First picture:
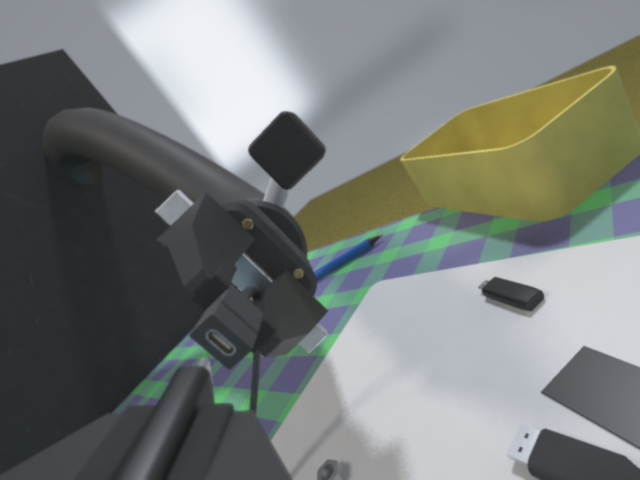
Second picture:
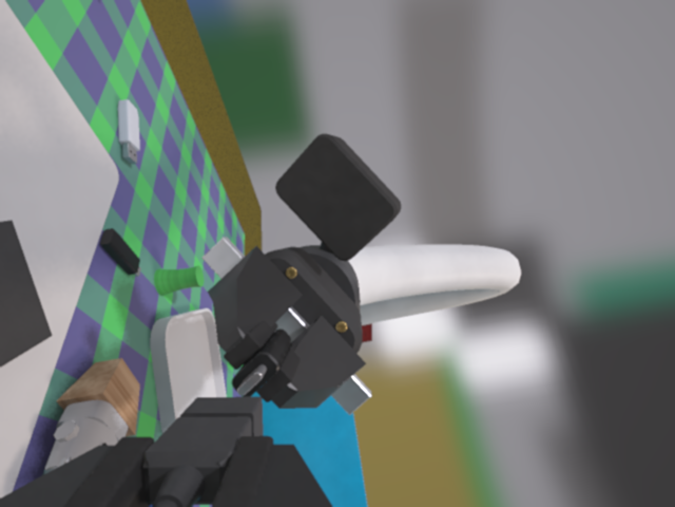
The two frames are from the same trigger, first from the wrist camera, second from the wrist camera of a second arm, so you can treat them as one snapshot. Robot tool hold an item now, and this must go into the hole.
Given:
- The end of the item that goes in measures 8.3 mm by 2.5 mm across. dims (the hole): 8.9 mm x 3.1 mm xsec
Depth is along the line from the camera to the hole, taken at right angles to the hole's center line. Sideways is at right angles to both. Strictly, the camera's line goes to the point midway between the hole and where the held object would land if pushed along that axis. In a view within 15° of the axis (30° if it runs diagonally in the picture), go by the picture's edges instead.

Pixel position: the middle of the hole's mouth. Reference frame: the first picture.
(220, 342)
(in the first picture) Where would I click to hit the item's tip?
(206, 371)
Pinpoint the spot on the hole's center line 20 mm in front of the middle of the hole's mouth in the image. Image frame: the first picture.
(197, 388)
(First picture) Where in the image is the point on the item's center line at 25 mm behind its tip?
(163, 464)
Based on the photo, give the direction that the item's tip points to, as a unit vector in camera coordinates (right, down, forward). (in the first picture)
[-0.03, -0.31, 0.95]
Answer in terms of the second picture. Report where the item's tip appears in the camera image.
(249, 384)
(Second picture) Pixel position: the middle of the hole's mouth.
(229, 417)
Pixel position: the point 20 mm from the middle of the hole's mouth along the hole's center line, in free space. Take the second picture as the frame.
(251, 383)
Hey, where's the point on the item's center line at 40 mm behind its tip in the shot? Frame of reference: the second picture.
(273, 345)
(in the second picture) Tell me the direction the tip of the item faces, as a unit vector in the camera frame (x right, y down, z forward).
[0.03, 0.04, -1.00]
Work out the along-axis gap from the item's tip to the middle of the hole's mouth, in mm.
16 mm
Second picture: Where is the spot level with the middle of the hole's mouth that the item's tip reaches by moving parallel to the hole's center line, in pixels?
(231, 410)
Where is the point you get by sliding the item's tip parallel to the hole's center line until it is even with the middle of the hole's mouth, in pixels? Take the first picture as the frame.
(223, 338)
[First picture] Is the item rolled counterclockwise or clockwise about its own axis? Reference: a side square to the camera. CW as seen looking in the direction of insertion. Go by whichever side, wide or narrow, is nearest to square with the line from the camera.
Counterclockwise
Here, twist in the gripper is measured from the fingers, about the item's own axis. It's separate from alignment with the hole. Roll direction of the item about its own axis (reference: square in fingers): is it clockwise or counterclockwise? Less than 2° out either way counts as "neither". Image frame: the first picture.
neither
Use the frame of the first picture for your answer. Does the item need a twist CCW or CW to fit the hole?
It needs a 42° twist CCW.
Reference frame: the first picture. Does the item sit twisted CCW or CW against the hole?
It sits twisted 42° CW.
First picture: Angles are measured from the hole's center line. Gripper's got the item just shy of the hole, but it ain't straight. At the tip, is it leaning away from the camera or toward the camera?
Toward
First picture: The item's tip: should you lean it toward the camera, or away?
away
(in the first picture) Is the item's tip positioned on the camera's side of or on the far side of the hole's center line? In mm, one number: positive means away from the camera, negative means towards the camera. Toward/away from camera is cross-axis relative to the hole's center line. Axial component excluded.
-2
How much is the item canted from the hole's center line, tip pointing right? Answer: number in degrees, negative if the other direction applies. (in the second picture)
1
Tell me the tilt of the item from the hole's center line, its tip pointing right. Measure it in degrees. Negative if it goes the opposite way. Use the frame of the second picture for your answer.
1
